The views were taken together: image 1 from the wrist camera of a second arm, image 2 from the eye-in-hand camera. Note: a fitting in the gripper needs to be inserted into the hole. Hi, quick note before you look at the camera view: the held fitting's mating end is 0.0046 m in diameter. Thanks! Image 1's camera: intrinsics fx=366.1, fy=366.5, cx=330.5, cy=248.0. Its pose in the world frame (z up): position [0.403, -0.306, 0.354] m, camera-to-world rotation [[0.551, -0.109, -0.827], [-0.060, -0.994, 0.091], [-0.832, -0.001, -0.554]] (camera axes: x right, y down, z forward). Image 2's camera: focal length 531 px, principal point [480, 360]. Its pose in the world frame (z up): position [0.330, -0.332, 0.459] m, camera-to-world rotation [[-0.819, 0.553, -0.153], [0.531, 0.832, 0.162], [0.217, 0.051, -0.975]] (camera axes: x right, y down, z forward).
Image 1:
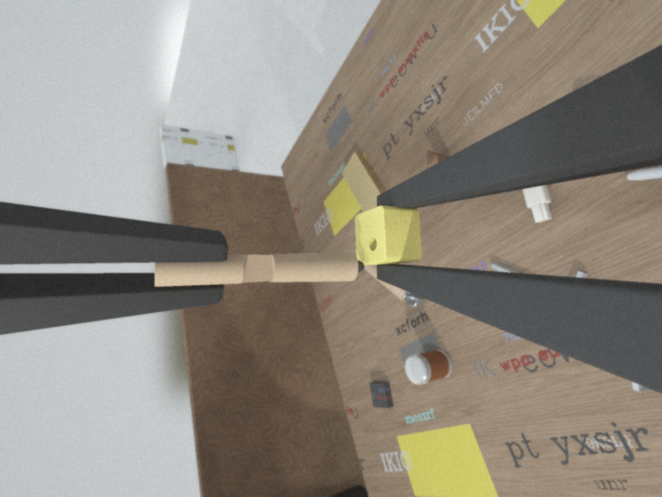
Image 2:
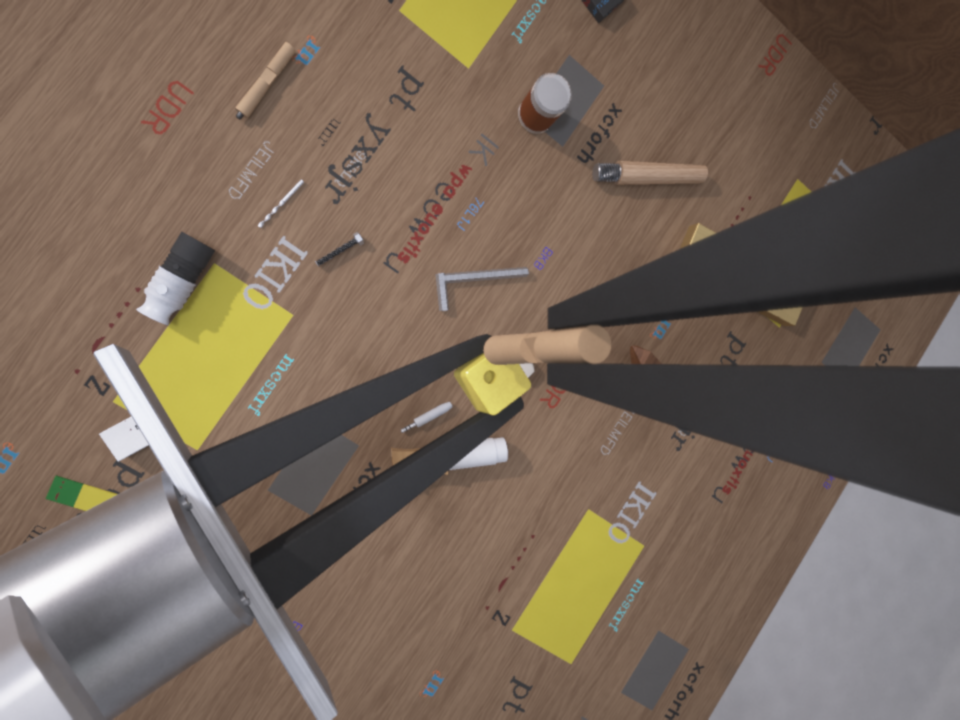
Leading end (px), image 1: [362, 266]
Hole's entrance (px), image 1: [372, 243]
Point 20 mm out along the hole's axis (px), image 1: [323, 242]
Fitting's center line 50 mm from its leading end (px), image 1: [226, 268]
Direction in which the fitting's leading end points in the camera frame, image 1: [0.90, 0.00, 0.44]
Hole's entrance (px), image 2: [489, 377]
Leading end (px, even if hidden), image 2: [493, 350]
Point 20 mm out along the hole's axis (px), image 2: [510, 378]
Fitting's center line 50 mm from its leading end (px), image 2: [555, 346]
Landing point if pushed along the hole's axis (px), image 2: [491, 350]
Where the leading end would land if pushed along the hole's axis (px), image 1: [365, 266]
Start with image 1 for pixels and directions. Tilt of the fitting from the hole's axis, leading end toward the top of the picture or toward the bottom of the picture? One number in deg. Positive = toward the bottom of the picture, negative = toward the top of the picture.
0
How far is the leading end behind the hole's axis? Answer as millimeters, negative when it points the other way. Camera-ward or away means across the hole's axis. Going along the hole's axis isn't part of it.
5.3
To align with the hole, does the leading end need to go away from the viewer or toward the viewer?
Toward
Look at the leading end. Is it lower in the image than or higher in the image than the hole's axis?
Lower
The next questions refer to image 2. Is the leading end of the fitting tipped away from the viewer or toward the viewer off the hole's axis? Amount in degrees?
0°
